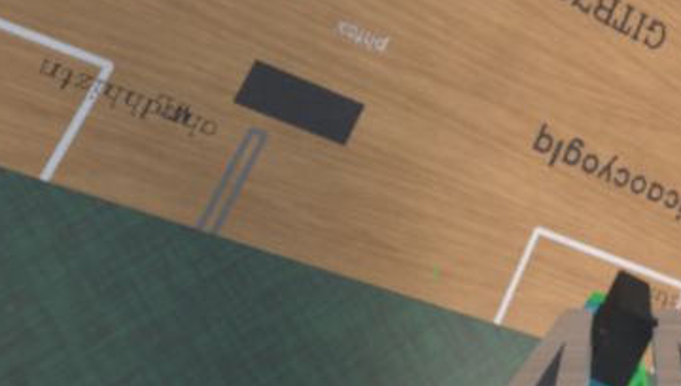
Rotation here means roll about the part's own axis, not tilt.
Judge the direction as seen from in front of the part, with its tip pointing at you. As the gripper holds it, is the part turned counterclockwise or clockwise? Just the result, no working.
counterclockwise
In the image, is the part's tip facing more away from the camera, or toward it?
away
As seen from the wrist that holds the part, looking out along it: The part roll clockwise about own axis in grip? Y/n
yes
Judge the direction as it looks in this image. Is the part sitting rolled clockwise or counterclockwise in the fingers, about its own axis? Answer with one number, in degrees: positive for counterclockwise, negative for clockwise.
-26
